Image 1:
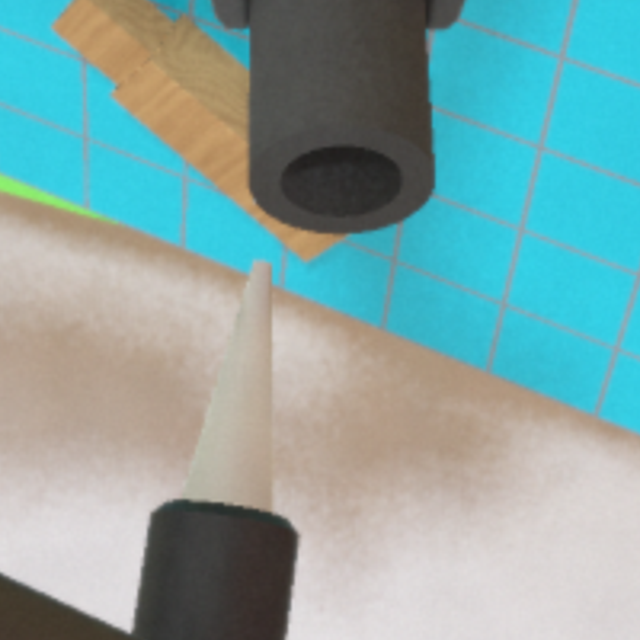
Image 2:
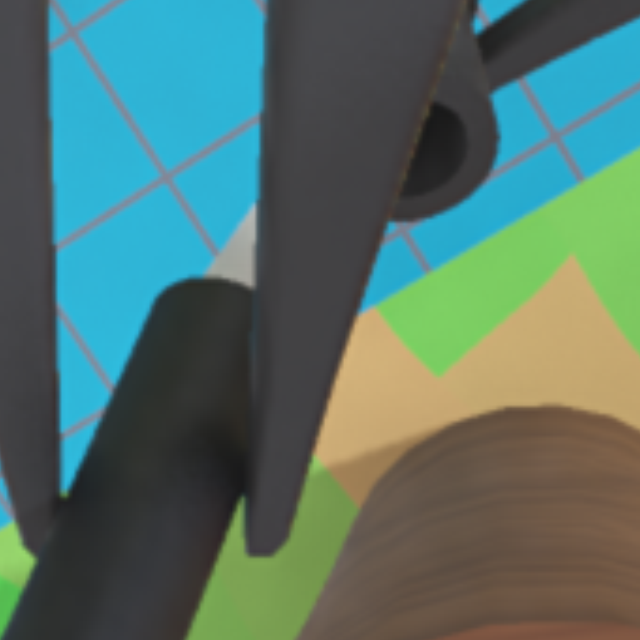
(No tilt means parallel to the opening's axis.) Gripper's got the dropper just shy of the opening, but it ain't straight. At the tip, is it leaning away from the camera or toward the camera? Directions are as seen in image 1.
Toward
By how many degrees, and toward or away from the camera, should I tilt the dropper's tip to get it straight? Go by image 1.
18 degrees, away from the camera.
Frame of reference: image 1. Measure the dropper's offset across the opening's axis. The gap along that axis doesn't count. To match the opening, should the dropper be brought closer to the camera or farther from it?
Closer
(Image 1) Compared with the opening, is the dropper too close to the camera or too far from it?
Too far
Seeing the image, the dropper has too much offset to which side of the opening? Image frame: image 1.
The left
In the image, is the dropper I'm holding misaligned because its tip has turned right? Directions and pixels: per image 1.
Yes
